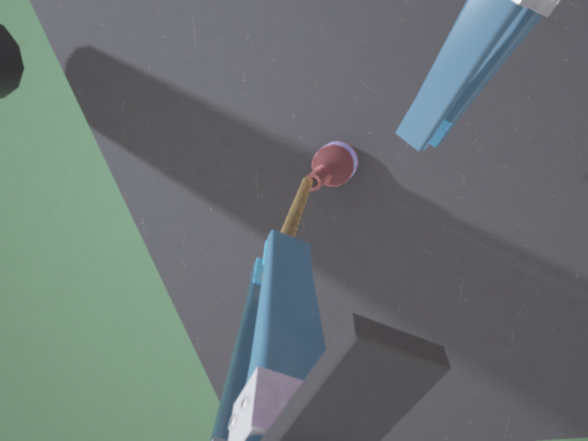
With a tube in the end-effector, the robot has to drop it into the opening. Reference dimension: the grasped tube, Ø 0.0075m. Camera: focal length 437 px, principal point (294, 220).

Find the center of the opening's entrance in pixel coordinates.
(312, 182)
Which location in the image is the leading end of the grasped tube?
(307, 181)
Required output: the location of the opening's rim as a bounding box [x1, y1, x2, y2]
[307, 177, 317, 187]
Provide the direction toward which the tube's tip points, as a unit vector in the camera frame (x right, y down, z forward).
[0.12, -0.34, 0.93]
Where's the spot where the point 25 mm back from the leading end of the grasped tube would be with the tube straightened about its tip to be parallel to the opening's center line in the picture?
(297, 189)
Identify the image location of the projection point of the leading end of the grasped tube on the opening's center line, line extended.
(311, 183)
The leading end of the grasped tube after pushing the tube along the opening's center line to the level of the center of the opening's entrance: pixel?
(308, 180)
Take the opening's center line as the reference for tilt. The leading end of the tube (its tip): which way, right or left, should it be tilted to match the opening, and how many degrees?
Right, 11°
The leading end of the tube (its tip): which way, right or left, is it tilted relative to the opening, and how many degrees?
Left, 11°
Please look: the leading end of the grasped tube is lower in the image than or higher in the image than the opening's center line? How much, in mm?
1 mm higher
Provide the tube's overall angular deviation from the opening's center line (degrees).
11
